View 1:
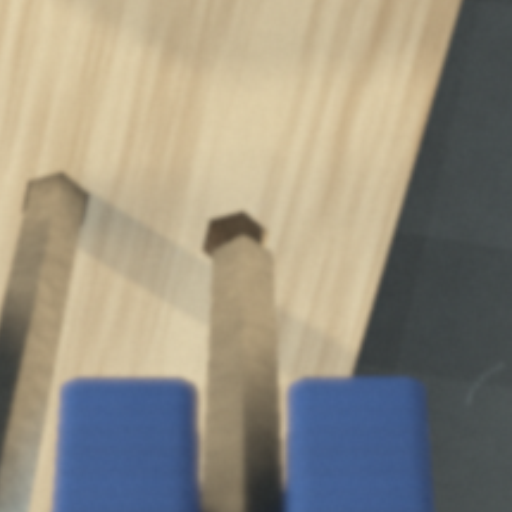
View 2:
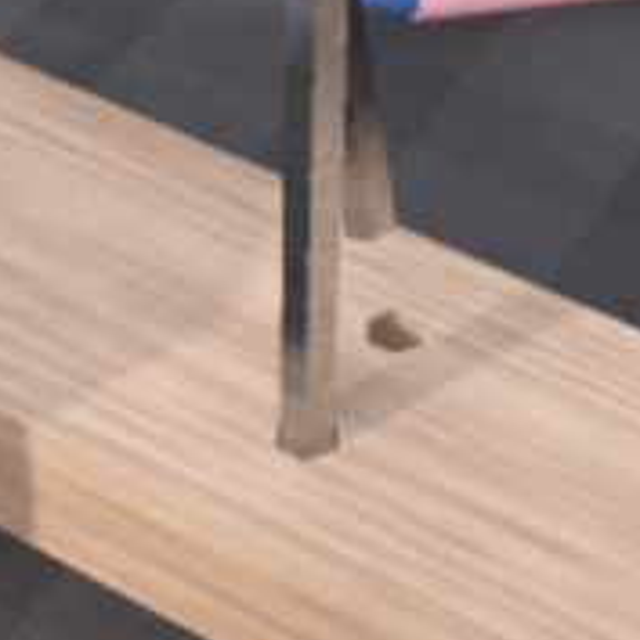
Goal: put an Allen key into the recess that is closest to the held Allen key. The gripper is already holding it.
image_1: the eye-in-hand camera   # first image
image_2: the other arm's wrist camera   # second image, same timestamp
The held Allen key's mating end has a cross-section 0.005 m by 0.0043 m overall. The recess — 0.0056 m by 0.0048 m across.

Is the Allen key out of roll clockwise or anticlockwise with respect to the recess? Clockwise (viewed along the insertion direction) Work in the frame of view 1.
Anticlockwise
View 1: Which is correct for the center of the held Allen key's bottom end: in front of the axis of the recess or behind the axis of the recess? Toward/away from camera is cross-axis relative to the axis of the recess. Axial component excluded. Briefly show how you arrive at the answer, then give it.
View 1: leading end at [242, 266], recess at [235, 241]
View 2: leading end at [368, 226], recess at [395, 331]
Let g be the gap along the axis, d the offset away from view 1's camera, and s the offset to the right in view 1
s ≈ 0.6 mm
In view 1 it looks 1.8 mm out along the axis: 0.44 g + 0.9 d = 1.8
In view 2 it looks 8.5 mm out along the axis: 0.71 g - 0.21 d + 0.67 s = 8.5
Solving: g = 10.5 mm, d = -3.1 mm
Final answer: In front
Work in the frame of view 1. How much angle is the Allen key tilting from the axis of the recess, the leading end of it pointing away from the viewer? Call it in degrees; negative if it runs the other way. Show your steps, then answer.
If it were straight, the Allen key would be seen about 26° from end-on
It's seen about 17° from end-on
Its rear end leans 26 - 17 = 9° toward the viewer, so its leading end points away from the viewer
Final answer: 9
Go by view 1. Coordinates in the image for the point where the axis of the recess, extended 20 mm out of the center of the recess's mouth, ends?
[231, 367]
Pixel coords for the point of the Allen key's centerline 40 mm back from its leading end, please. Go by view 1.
[242, 479]
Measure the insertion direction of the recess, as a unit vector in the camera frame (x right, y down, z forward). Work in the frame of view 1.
[0.01, -0.43, 0.90]
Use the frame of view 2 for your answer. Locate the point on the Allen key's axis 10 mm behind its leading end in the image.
[353, 131]
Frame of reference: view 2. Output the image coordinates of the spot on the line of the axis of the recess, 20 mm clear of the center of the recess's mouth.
[404, 153]
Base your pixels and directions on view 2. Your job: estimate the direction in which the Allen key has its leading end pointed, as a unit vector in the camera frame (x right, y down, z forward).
[0.12, 0.86, 0.49]
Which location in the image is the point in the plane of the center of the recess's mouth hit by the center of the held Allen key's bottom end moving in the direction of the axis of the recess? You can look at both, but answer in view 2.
[364, 317]
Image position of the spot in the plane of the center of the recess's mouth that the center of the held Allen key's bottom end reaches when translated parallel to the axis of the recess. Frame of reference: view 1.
[244, 205]
